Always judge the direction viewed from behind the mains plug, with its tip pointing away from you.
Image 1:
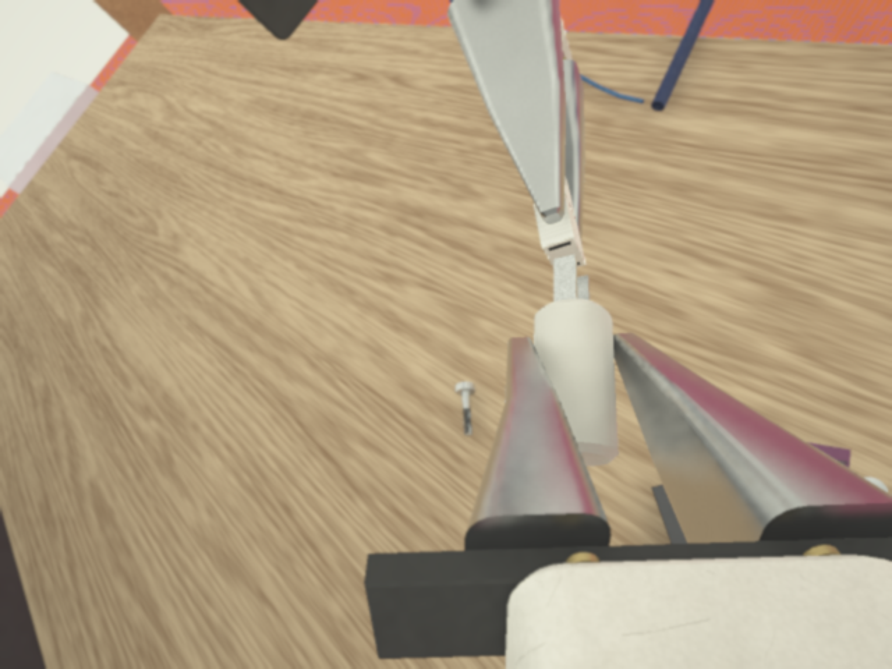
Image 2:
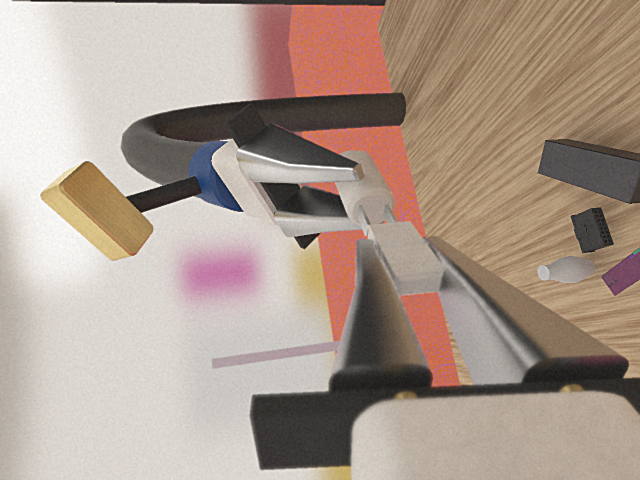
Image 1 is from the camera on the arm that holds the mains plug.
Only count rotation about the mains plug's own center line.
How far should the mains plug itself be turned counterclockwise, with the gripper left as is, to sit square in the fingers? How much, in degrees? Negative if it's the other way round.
-29
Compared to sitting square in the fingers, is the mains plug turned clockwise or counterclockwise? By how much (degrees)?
counterclockwise, 29°
